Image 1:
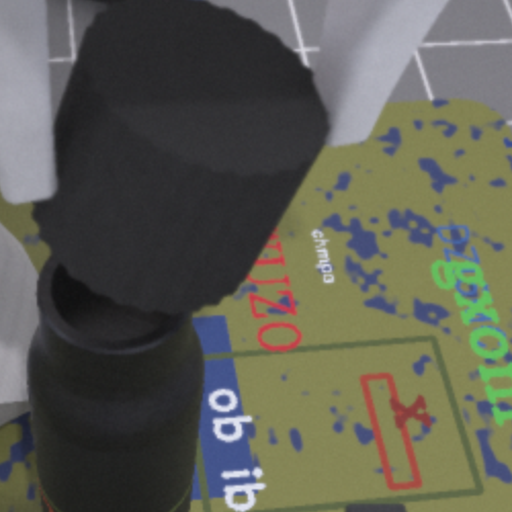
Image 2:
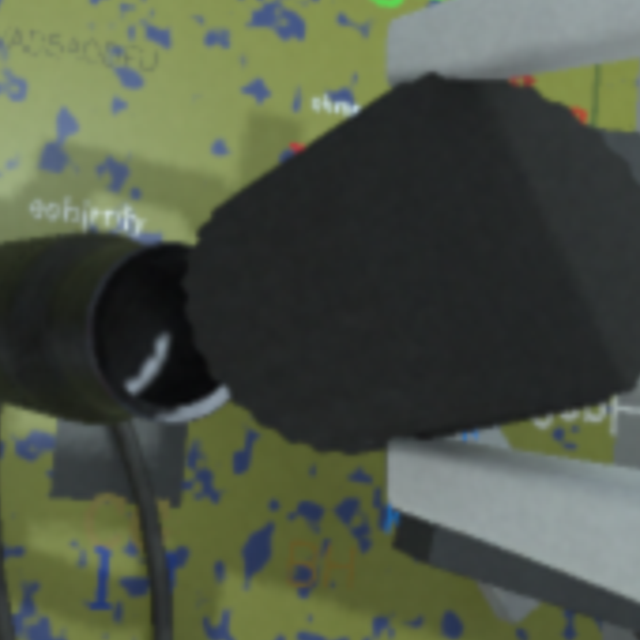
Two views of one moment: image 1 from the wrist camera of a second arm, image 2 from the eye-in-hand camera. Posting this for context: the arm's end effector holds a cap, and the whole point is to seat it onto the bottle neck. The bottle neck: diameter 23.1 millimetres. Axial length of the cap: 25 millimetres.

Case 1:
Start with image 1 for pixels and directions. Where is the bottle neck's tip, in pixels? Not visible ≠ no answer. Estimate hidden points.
(115,286)
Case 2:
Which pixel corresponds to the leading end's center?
(144,221)
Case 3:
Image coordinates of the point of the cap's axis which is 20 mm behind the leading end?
(196,108)
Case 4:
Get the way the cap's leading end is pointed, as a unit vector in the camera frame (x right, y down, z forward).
[-0.33, 0.61, 0.72]
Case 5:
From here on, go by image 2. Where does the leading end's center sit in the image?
(317,312)
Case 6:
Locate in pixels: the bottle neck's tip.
(174,332)
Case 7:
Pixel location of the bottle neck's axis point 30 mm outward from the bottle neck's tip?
(348,343)
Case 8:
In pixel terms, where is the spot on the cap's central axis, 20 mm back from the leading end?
(467,248)
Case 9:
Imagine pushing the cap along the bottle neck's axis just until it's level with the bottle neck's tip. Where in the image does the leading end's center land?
(208,310)
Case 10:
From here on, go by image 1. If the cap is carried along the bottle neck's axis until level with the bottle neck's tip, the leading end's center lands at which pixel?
(141,309)
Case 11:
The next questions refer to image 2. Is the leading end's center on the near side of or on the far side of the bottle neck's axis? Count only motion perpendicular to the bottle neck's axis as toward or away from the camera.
far side
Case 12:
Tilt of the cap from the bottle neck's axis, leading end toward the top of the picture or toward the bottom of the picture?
down
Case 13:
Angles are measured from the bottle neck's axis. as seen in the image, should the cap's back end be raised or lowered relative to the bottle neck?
it should be lowered.
